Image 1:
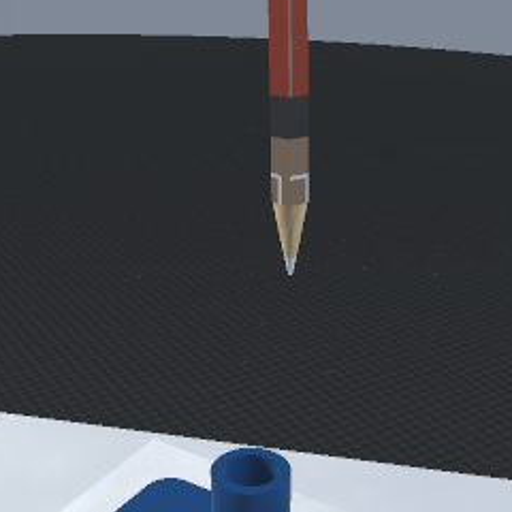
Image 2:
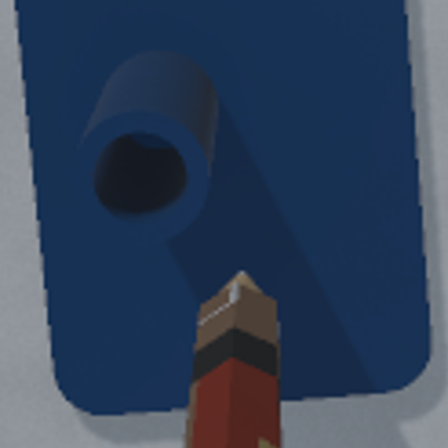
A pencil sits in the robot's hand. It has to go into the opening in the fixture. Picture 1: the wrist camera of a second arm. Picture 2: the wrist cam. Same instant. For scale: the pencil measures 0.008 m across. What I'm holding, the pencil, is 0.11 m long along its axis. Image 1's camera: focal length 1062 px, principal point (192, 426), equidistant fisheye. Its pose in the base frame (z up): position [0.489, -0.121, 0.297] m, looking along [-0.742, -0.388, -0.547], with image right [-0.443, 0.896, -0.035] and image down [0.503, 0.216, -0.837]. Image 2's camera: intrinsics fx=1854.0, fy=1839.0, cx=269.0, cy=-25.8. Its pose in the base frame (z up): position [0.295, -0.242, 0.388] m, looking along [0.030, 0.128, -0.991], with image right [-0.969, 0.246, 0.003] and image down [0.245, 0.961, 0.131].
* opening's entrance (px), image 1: (250, 470)
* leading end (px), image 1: (290, 274)
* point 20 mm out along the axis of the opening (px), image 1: (250, 388)
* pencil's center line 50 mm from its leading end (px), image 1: (288, 24)
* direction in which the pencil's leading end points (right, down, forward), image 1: [0.04, 0.84, 0.54]
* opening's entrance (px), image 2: (140, 178)
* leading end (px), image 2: (242, 275)
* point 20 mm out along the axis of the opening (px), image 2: (128, 221)
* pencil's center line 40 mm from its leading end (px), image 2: (235, 417)
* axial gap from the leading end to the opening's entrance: 40.2 mm
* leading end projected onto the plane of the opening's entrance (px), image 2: (246, 179)
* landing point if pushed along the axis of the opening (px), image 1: (288, 443)

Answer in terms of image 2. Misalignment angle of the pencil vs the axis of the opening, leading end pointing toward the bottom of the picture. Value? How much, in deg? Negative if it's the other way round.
+1

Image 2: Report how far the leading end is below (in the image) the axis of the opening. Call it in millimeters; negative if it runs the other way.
+0.2

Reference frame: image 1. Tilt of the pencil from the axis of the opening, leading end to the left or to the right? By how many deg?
right, 1°
